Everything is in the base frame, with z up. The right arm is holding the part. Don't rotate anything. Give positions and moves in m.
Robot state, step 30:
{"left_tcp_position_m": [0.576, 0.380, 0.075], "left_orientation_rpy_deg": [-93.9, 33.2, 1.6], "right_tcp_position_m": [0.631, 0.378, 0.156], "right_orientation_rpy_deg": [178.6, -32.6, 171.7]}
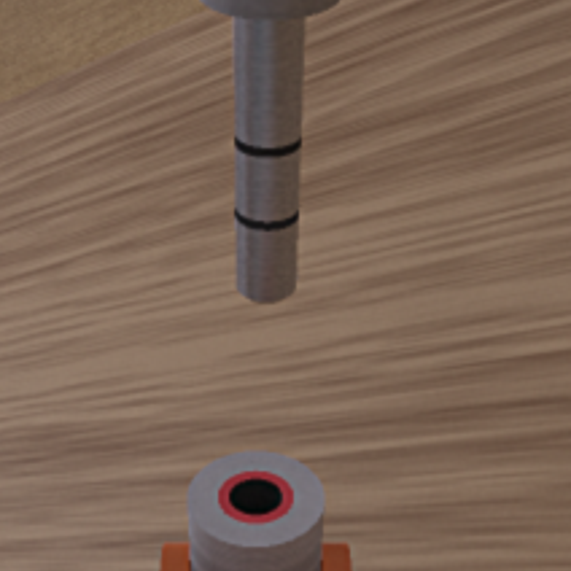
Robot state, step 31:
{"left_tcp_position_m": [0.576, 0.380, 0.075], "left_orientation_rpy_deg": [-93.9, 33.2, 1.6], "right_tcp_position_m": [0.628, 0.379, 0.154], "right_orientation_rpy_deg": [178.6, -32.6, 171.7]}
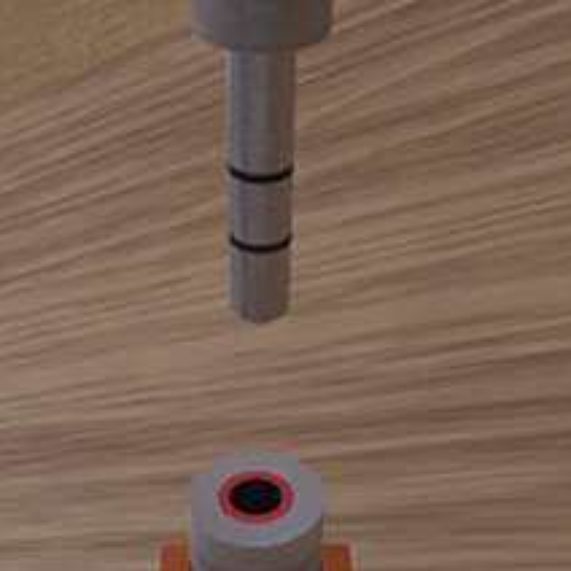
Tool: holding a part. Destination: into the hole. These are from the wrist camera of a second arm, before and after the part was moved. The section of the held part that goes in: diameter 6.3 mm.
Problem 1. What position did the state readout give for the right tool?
[0.628, 0.379, 0.154]
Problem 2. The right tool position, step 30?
[0.631, 0.378, 0.156]
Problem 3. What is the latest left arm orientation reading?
[-93.9, 33.2, 1.6]
